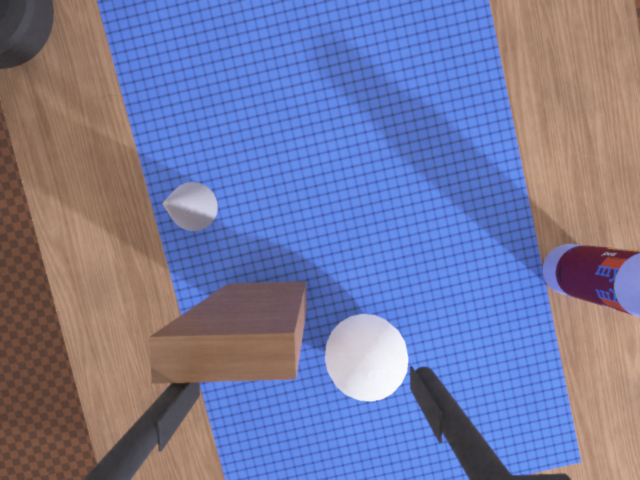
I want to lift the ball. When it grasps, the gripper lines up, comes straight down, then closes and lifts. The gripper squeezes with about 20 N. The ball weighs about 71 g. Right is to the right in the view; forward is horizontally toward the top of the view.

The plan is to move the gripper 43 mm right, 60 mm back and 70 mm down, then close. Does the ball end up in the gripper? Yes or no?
No

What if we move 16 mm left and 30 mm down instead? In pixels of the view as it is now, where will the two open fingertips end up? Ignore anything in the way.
(191, 358) and (369, 353)

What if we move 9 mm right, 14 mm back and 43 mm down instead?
(239, 371) and (405, 366)

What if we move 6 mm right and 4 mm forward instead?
(210, 375) and (421, 369)

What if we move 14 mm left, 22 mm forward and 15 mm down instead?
(182, 330) and (376, 324)

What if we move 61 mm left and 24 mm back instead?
(79, 429) and (288, 423)

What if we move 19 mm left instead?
(161, 383) and (372, 377)

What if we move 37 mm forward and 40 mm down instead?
(222, 293) and (393, 288)
